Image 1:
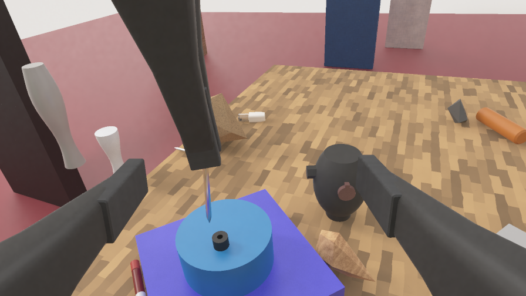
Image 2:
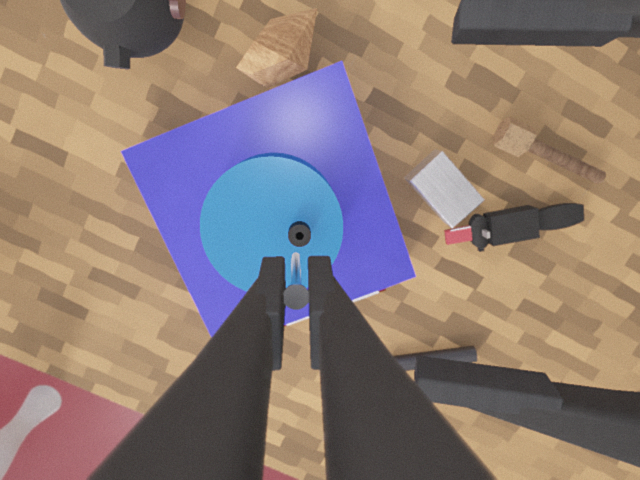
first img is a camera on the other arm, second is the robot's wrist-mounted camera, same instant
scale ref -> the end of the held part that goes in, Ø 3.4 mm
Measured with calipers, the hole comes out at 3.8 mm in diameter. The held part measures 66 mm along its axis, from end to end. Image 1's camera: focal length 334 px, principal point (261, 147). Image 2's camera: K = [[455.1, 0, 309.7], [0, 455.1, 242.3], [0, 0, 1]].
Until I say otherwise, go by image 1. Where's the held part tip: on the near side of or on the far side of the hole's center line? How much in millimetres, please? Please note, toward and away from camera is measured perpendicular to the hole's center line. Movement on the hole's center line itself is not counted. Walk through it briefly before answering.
Image 1: leading end at (209, 222), hole at (219, 236)
Image 2: leading end at (295, 254), hole at (299, 236)
Let g be the gap along the axis, d the offset away from image 1's camera, and s the offset to the right in image 1
s ≈ -4.7 mm
In image 1 it looks 10.0 mm out along the axis: 0.7 g + 0.71 d + 0.01 s = 10.0
In image 2 it looks -1.6 mm across the axis (right is positive): -0.99 d - 0.17 s = -1.6
Solving: g = 11.9 mm, d = 2.4 mm
So: far side, 2.4 mm
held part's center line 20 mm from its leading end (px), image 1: (207, 198)
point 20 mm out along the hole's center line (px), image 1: (215, 213)
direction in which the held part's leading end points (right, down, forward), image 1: [-0.03, 0.85, 0.52]
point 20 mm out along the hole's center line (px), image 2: (299, 247)
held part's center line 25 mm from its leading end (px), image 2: (296, 266)
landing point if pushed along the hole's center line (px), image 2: (296, 247)
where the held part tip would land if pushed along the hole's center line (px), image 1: (212, 235)
